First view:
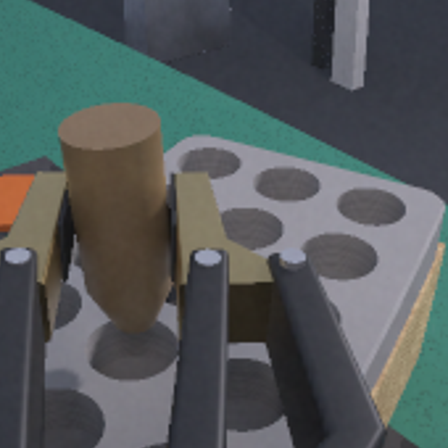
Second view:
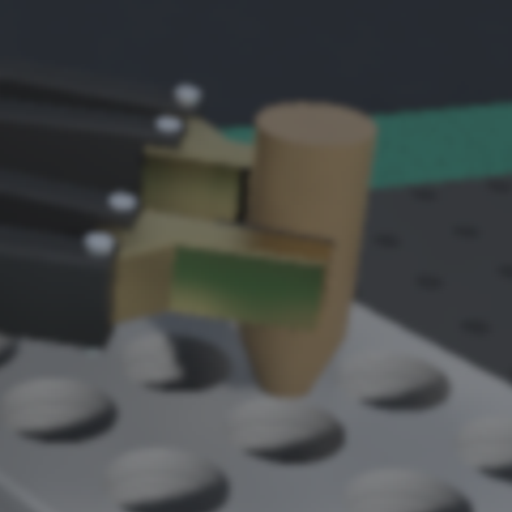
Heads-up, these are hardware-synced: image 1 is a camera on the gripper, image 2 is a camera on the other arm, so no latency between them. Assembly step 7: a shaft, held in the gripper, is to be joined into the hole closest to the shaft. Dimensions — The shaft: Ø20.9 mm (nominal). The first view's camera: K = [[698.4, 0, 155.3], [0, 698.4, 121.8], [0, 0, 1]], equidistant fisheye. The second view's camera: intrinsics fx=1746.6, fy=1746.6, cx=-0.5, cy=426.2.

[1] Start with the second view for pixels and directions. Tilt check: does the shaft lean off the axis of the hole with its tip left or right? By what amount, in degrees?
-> 0°

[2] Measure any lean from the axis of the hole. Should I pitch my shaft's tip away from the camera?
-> Yes.

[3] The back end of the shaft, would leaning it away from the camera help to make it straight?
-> No

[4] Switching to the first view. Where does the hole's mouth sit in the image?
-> [131, 347]

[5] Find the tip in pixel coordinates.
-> [135, 318]

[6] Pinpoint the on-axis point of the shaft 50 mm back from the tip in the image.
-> [110, 136]

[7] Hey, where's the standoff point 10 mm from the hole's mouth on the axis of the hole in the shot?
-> [129, 318]

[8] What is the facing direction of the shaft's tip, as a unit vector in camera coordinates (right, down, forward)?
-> [0.08, 0.89, 0.44]

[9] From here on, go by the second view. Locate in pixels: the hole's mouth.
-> [284, 430]

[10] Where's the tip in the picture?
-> [283, 386]

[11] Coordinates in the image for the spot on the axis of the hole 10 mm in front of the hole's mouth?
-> [290, 386]

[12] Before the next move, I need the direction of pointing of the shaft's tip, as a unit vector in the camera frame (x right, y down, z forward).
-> [-0.03, 0.86, 0.51]

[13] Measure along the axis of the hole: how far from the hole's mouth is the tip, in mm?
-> 10.7 mm

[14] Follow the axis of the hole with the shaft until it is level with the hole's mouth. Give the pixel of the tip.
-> [277, 433]

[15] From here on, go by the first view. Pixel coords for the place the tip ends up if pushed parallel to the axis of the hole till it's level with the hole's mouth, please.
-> [137, 350]

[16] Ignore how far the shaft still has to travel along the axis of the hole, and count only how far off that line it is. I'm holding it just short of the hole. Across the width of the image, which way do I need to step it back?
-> To the left.

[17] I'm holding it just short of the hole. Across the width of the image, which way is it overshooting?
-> To the right.
